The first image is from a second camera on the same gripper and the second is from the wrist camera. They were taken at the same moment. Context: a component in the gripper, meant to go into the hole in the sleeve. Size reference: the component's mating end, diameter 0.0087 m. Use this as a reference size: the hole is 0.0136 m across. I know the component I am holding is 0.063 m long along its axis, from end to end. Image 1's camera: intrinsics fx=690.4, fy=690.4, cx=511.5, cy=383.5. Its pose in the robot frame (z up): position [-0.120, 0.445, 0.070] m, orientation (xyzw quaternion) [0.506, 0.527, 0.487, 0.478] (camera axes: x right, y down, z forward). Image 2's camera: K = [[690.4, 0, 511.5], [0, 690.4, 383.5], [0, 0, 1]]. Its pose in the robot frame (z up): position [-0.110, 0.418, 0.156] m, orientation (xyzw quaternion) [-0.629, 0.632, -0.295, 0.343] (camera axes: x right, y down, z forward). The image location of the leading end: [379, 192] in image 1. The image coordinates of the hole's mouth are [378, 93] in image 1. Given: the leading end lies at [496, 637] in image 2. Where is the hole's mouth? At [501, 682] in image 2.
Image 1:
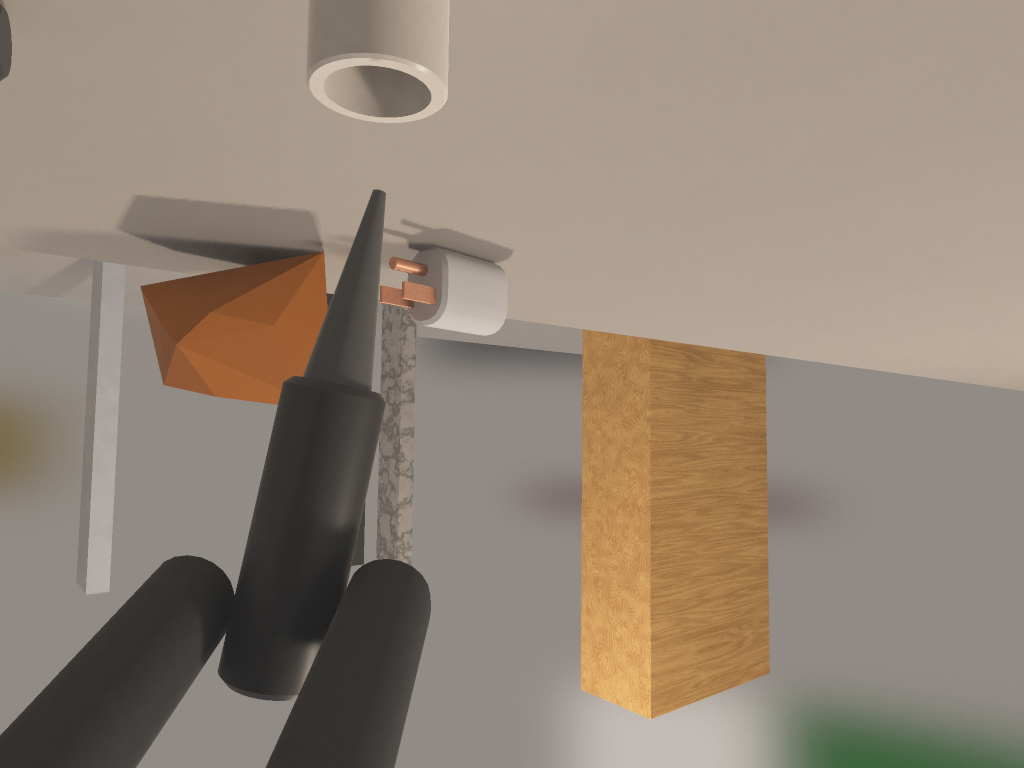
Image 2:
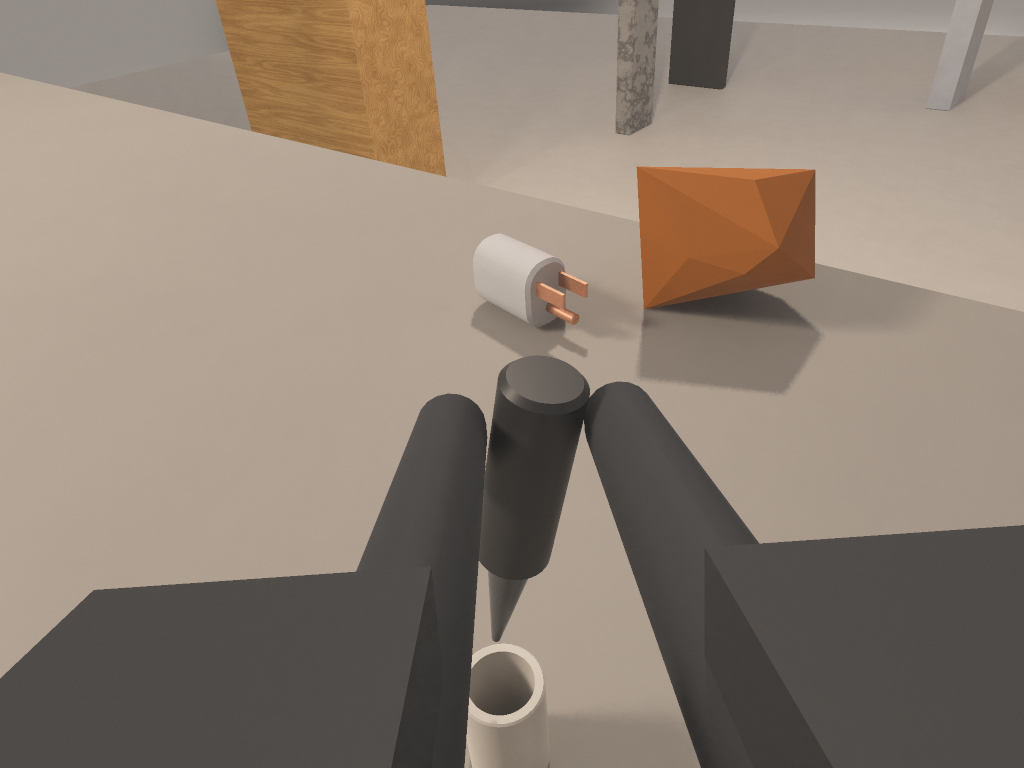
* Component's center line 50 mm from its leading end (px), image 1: [294, 579]
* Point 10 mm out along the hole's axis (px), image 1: [376, 170]
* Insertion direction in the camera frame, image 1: [0.01, -1.00, 0.07]
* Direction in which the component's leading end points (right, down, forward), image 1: [0.19, -0.98, 0.09]
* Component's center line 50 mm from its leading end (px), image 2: [532, 445]
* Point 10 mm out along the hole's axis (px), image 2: [497, 653]
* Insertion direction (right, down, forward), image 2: [0.06, 0.80, 0.59]
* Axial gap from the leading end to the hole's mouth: 12.2 mm
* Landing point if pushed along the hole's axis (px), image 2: [500, 673]
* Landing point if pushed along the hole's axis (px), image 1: [381, 100]

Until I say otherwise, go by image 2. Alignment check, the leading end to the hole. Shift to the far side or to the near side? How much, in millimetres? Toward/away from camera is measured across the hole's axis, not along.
Near side, 1.9 mm

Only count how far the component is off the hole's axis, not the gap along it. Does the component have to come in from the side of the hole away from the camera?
Yes

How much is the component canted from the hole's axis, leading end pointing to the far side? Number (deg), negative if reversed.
2.5

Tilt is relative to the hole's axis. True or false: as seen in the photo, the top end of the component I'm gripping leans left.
False

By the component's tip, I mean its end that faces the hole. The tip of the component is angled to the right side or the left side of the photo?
It is angled to the left side.

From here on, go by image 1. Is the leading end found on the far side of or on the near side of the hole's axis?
Far side
